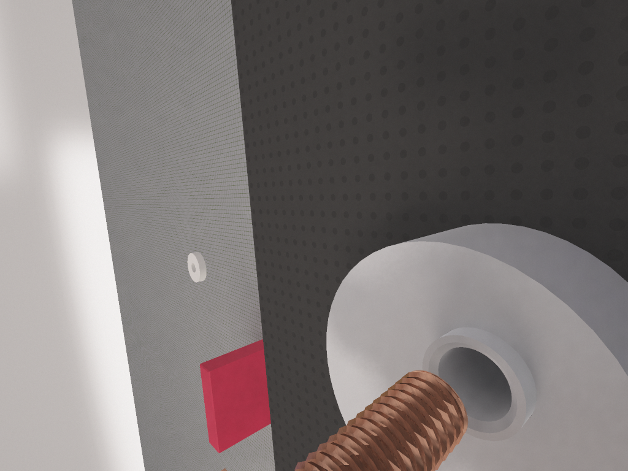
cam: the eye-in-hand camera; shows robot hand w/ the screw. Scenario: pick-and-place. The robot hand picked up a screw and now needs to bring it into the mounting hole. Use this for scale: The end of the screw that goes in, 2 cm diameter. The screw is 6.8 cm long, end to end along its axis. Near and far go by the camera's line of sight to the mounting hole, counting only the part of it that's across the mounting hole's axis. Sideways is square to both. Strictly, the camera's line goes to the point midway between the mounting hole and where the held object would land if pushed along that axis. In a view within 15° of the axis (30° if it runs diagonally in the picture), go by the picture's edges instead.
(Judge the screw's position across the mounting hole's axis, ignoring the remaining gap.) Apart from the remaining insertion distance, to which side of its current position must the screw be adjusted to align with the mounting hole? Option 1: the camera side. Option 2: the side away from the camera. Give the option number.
1

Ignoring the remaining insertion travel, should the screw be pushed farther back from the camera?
No.

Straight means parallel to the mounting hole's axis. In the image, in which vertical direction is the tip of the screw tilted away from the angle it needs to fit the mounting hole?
Up

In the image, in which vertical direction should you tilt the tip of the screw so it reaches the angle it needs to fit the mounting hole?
Down
